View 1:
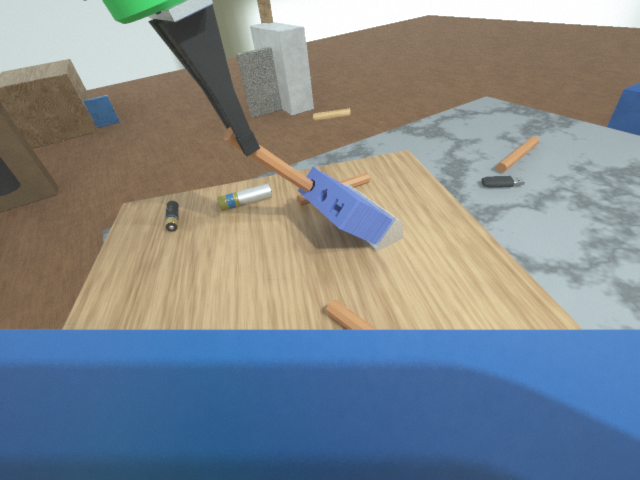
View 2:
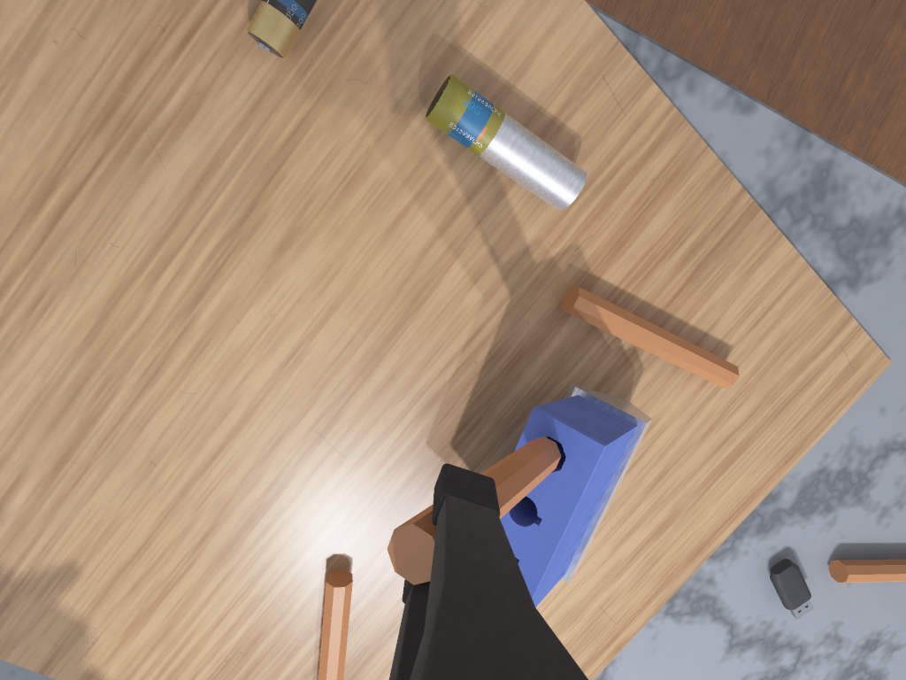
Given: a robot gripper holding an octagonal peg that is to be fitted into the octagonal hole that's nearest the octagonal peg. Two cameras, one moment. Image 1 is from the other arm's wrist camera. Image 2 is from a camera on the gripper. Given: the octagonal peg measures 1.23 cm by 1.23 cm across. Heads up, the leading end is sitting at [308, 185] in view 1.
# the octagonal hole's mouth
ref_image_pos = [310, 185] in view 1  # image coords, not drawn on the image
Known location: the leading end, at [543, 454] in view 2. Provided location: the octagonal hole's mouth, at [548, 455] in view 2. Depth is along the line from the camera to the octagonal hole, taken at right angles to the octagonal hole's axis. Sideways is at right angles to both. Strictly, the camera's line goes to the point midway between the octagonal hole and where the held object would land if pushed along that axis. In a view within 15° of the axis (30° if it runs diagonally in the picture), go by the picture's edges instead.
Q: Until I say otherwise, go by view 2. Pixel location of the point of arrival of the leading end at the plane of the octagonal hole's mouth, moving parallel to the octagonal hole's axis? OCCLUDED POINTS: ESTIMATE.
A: [545, 453]
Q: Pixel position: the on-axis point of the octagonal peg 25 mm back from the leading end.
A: [521, 471]
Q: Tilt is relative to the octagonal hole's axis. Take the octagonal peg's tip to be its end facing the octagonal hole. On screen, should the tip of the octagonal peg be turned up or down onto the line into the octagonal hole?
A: down
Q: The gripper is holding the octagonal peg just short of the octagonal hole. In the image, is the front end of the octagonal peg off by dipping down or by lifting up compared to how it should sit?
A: up
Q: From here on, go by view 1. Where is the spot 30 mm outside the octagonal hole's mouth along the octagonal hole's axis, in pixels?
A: [287, 173]
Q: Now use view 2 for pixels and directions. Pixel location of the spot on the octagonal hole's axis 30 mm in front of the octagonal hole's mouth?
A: [516, 471]
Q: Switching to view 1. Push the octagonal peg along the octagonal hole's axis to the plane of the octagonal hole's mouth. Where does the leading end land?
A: [309, 186]
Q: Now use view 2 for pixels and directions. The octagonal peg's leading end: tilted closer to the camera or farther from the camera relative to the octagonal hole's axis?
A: farther
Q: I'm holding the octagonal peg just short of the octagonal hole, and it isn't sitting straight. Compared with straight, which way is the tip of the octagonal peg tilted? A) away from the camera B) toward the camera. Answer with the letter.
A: A
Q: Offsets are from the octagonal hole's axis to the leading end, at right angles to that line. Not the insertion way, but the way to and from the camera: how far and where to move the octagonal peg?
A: 0.7 mm closer to the camera
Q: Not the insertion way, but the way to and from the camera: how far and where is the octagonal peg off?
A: 0.7 mm too far from the camera
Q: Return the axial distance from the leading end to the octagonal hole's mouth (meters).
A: 0.0021
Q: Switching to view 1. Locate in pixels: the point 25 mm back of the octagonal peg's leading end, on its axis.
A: [290, 174]
